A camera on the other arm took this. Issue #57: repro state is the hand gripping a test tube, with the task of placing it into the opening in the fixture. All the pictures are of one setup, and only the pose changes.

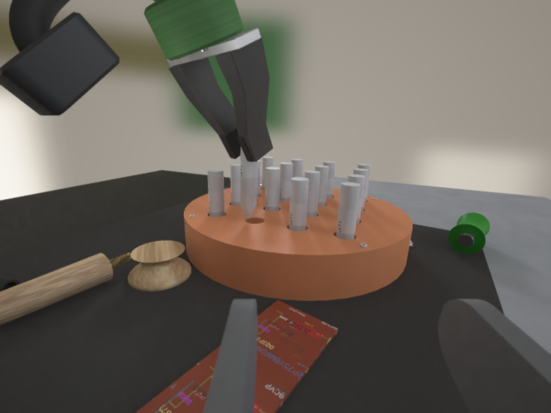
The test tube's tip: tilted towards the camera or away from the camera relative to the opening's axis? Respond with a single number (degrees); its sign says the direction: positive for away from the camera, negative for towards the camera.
2
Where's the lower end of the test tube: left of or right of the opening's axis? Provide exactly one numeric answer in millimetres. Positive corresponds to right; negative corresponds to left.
-7
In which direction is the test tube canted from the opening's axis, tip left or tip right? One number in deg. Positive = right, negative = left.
-1
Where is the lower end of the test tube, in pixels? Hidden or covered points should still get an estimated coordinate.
(247, 217)
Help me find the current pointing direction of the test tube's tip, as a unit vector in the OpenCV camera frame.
[-0.05, 0.94, 0.33]

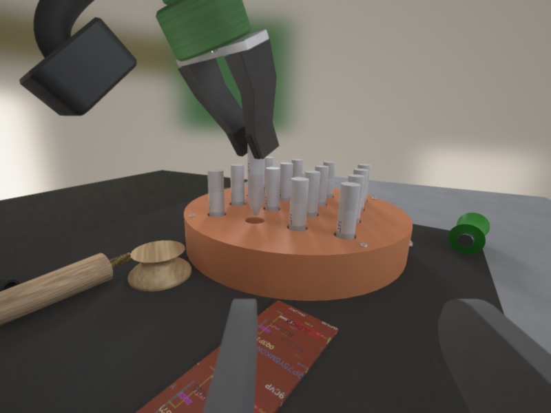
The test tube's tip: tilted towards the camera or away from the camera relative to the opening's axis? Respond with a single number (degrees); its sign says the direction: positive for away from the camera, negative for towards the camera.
0
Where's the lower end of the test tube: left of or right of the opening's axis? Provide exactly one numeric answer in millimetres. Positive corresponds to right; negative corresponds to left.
1
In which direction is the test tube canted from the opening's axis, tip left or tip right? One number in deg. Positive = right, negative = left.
0
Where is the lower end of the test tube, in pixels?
(255, 215)
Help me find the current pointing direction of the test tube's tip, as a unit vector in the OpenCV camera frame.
[-0.03, 0.96, 0.28]

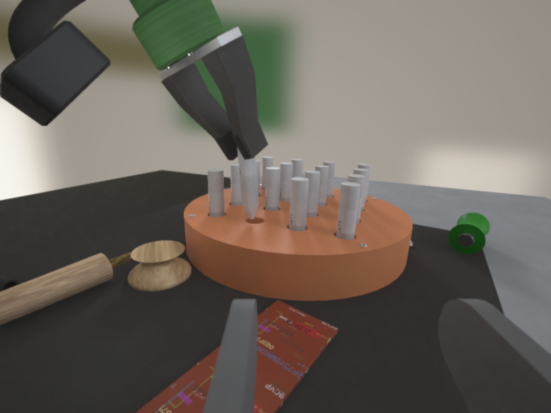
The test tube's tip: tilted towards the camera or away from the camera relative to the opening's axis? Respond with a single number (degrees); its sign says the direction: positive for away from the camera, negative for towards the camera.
-6
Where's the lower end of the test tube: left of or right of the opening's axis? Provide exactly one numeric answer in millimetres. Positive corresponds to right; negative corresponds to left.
-3
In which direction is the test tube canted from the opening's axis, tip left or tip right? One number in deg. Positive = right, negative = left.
5
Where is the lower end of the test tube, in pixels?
(251, 218)
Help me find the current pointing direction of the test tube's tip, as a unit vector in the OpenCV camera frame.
[0.07, 0.98, 0.19]

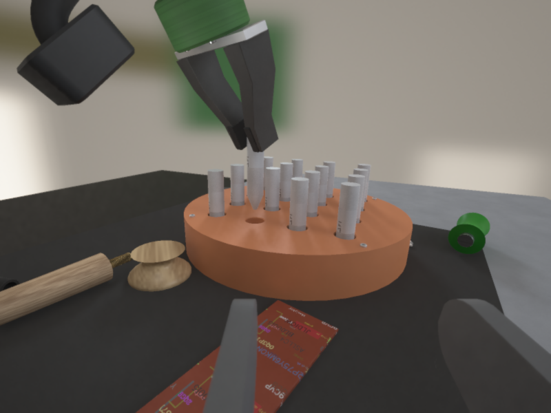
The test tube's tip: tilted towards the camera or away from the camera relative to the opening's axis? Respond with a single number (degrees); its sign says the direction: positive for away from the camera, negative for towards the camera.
0
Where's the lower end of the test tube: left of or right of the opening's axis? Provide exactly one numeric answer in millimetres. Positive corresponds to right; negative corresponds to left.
0
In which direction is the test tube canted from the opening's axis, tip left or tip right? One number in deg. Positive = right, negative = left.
0
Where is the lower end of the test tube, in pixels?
(255, 209)
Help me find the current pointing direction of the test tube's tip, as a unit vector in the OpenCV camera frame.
[-0.03, 0.96, 0.29]

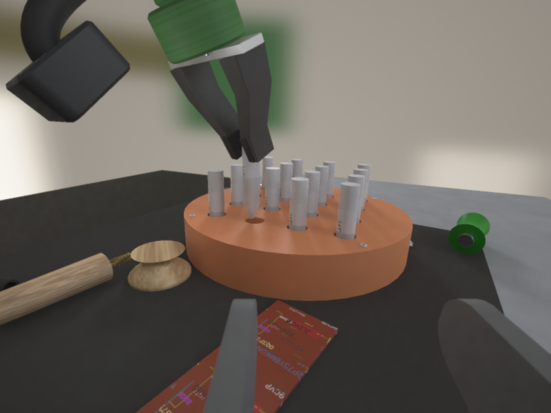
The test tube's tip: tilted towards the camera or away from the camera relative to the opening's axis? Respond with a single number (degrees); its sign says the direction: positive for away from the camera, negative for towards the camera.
2
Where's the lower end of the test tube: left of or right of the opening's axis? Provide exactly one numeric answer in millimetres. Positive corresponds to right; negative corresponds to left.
-3
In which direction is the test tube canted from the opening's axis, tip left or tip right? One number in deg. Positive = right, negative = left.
1
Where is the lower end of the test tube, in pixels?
(251, 217)
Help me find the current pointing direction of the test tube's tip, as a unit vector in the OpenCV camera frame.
[-0.02, 0.95, 0.32]

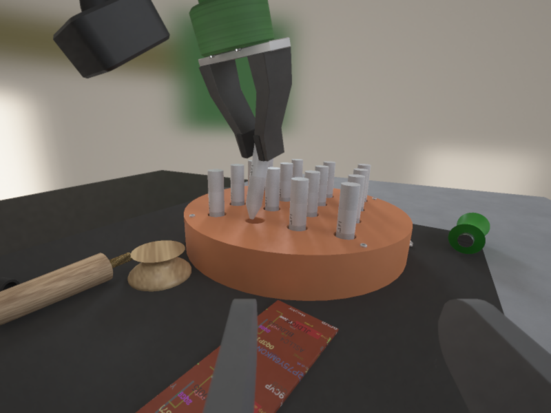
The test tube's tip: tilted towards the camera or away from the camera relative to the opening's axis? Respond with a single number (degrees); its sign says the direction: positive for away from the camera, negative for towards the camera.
-7
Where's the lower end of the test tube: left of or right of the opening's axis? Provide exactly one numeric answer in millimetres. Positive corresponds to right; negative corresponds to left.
-3
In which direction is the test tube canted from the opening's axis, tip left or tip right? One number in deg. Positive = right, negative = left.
-8
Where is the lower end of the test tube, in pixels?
(251, 218)
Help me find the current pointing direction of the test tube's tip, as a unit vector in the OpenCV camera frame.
[-0.16, 0.97, 0.16]

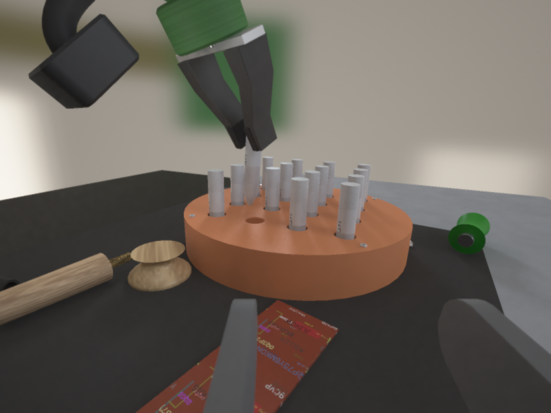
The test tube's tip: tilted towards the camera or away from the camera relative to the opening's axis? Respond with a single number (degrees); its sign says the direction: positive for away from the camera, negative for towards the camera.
4
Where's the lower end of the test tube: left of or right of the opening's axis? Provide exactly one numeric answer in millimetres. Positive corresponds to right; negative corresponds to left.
-5
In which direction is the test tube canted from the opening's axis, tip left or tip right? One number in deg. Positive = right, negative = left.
-4
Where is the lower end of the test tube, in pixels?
(249, 204)
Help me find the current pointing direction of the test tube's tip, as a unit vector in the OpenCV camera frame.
[-0.10, 0.93, 0.35]

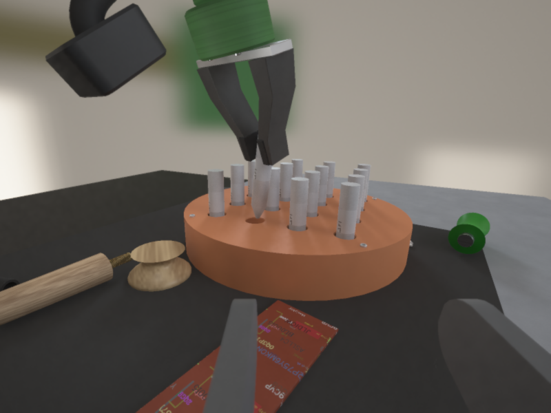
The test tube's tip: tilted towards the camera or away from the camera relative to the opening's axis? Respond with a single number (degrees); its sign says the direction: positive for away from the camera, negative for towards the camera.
7
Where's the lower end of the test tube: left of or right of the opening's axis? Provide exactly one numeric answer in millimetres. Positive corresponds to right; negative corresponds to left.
3
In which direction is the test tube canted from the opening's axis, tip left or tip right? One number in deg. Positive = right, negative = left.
-5
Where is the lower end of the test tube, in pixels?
(257, 217)
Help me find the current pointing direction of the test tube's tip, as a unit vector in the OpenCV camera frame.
[-0.13, 0.91, 0.39]
